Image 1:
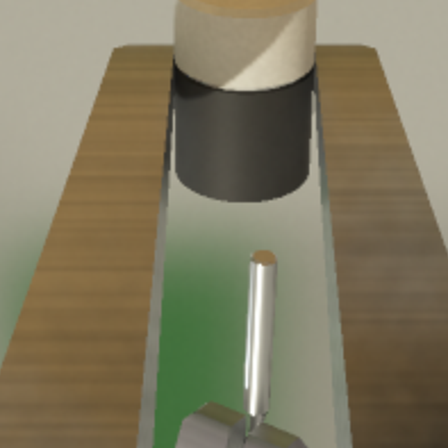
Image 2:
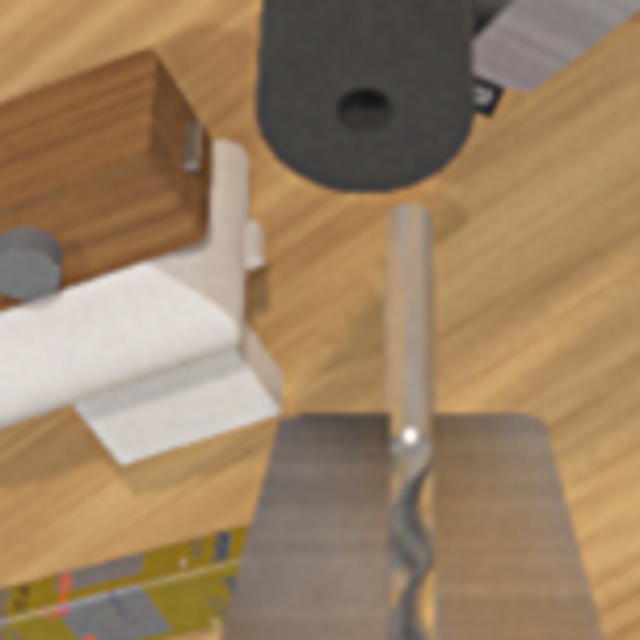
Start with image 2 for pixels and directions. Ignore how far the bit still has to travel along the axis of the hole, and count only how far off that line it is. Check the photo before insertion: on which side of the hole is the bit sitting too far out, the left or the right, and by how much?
The right, 3.3 mm
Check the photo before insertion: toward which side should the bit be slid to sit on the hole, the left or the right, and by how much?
The left, 3.3 mm
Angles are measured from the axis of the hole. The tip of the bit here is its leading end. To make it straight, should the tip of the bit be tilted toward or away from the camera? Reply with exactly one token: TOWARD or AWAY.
TOWARD
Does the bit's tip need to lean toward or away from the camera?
It needs to lean toward the camera.
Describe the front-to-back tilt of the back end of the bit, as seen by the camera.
Leaning toward the camera
